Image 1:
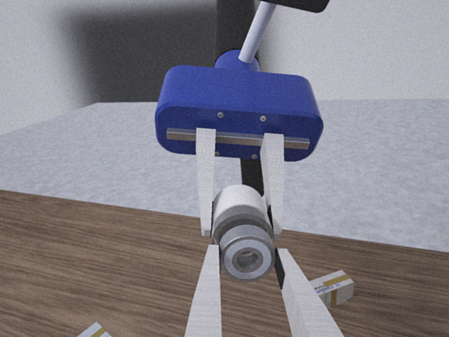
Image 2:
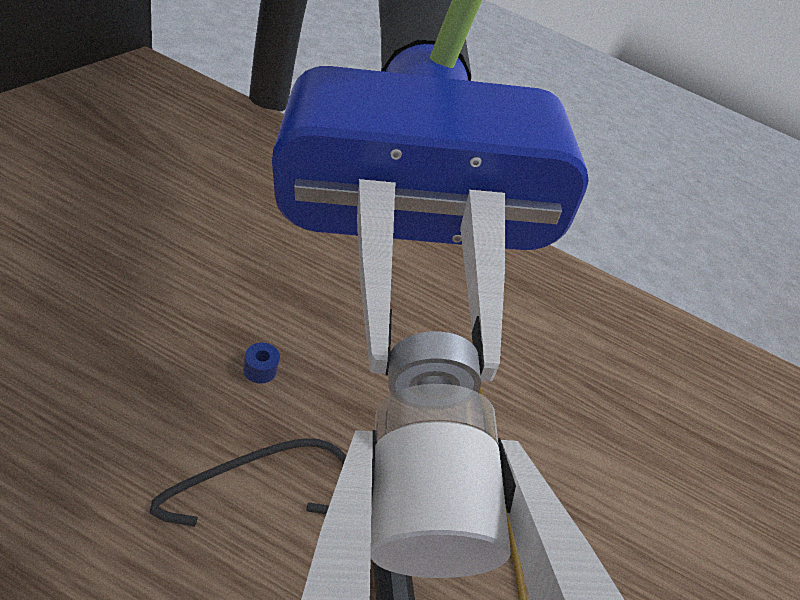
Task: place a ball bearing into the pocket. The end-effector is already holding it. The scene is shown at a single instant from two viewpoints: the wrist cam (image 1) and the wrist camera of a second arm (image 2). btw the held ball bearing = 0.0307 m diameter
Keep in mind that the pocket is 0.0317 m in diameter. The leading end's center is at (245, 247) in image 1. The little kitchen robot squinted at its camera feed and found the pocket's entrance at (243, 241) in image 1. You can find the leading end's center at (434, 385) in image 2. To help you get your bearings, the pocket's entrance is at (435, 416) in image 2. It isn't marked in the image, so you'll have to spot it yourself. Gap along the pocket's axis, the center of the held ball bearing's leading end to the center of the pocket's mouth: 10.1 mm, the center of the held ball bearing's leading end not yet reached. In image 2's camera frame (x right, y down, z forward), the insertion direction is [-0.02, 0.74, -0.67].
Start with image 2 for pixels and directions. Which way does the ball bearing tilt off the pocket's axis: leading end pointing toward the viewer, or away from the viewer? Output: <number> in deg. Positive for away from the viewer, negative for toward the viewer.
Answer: 0
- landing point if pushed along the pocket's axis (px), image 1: (244, 237)
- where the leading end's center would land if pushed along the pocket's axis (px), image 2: (435, 412)
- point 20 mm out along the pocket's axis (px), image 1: (246, 262)
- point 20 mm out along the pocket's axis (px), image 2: (433, 365)

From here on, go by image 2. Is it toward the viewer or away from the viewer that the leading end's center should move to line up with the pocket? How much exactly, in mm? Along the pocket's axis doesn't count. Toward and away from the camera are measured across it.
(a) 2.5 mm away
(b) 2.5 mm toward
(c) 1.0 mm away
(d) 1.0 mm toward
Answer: a
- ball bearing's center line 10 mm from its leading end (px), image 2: (433, 360)
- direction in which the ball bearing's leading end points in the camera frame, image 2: [-0.01, 0.74, -0.67]
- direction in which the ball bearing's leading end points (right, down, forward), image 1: [-0.04, -0.35, 0.94]

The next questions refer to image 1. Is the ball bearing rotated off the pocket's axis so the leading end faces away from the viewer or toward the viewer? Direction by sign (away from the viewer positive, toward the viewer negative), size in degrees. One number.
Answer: 0
